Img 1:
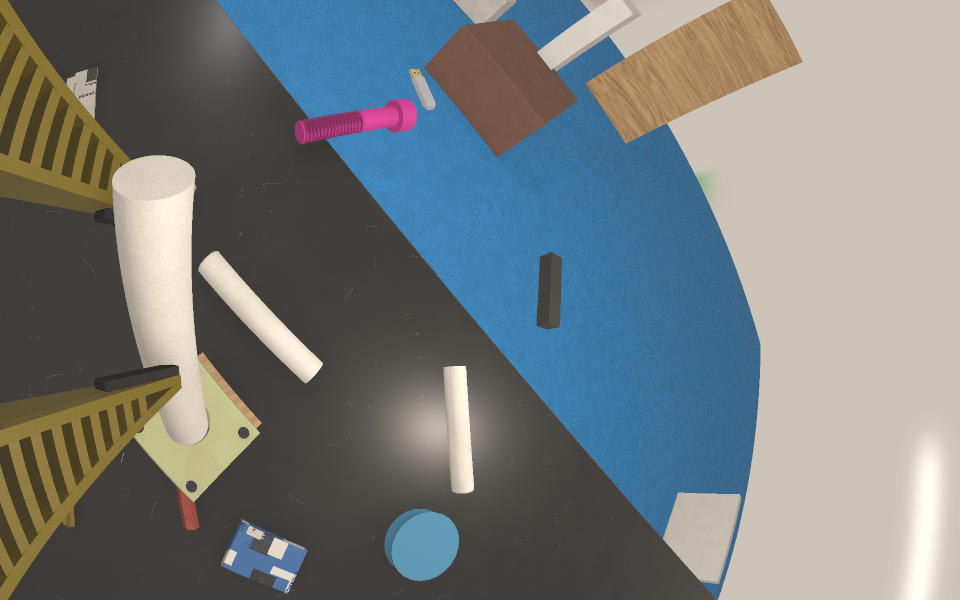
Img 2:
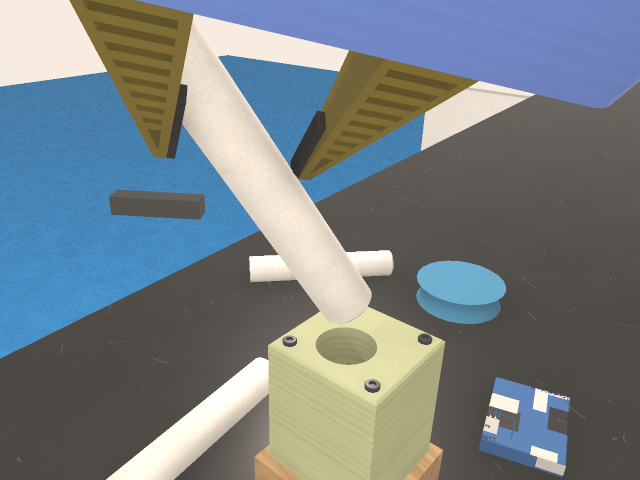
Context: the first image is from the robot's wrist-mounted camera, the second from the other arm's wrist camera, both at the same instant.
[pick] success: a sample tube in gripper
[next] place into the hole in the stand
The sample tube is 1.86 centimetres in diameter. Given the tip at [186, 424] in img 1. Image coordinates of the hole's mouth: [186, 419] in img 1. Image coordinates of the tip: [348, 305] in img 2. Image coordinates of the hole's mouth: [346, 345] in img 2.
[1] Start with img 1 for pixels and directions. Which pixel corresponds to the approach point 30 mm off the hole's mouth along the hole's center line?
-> [178, 426]

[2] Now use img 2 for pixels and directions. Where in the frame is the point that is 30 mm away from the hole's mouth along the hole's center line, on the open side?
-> [350, 272]

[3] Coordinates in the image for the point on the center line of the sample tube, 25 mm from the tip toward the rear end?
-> [313, 254]

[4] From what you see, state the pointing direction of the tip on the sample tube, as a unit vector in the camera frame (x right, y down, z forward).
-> [0.49, 0.73, 0.48]

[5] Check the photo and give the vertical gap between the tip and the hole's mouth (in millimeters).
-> 16

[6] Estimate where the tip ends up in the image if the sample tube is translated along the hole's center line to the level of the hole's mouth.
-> [346, 342]

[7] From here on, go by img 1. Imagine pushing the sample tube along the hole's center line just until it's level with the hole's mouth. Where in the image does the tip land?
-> [190, 421]

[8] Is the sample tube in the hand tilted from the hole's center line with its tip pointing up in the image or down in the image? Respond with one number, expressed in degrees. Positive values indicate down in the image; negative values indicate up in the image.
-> 31

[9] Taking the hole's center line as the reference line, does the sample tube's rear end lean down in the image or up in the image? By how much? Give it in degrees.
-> 31 degrees up

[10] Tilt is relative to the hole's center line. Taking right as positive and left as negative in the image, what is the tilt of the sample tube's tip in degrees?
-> 4°

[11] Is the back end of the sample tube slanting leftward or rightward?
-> It slants leftward.

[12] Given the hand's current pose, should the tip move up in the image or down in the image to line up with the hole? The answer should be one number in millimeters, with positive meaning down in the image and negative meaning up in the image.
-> 0
